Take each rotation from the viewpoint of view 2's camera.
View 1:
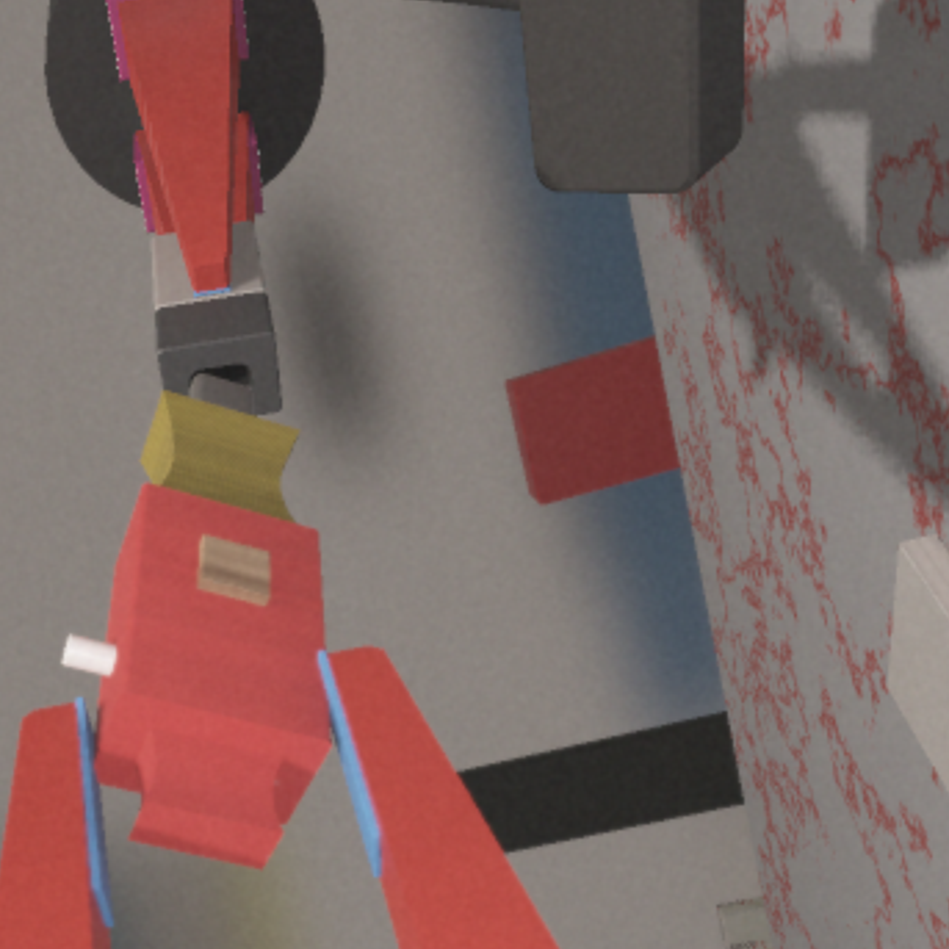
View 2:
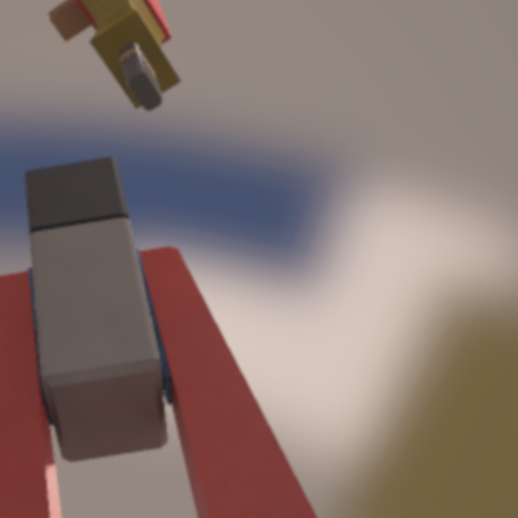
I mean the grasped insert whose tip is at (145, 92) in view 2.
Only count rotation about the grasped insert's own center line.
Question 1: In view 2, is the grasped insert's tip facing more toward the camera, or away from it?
toward
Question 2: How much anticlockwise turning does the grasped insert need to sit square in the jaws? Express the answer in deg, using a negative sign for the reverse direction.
-25
